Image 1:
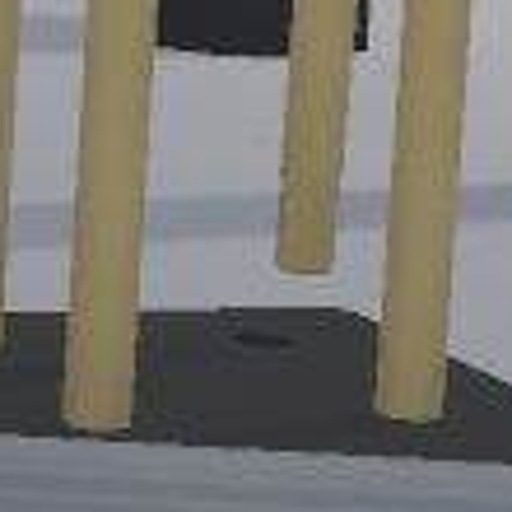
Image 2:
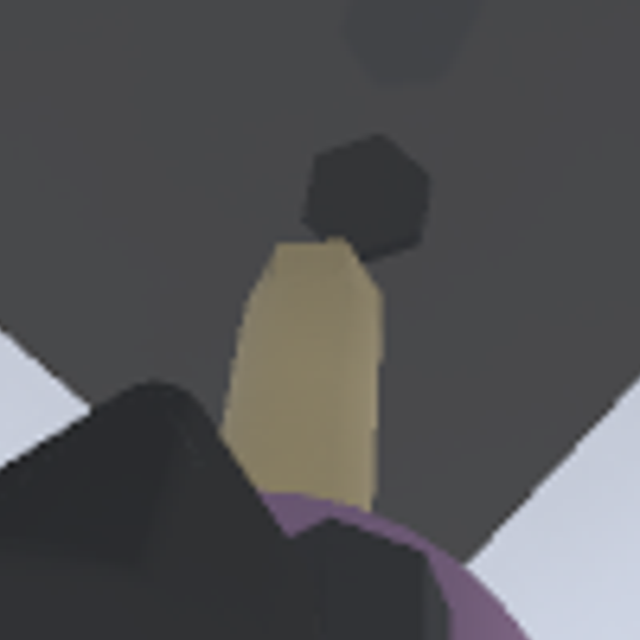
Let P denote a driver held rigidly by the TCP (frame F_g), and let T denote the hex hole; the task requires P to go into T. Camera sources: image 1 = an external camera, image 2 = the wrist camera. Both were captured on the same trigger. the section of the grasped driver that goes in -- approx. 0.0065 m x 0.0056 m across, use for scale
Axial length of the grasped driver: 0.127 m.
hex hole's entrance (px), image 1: x=262, y=340
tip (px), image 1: x=303, y=269
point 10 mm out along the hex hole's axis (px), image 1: x=269, y=244
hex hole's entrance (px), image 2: x=367, y=200
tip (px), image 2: x=315, y=297
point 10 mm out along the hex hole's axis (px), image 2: x=371, y=243
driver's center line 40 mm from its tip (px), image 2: x=292, y=487
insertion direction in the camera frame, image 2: [0.04, -0.15, 0.99]
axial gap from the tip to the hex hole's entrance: 0.73 cm
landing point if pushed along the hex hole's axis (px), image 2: x=314, y=264
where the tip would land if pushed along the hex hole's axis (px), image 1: x=298, y=338
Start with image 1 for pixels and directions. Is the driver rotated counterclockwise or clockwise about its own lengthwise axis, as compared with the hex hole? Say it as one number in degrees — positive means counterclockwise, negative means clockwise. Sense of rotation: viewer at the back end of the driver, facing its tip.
-16
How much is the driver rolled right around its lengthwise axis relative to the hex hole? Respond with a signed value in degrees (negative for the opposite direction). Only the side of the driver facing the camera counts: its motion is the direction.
-16
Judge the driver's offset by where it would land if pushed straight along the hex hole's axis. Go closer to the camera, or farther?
Closer.
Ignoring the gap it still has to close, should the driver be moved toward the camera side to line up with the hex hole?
Yes
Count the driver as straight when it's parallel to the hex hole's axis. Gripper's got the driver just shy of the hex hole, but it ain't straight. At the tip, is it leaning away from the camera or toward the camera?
Away
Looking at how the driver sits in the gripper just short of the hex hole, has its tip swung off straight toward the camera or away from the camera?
Its tip has swung 2° away from the camera.
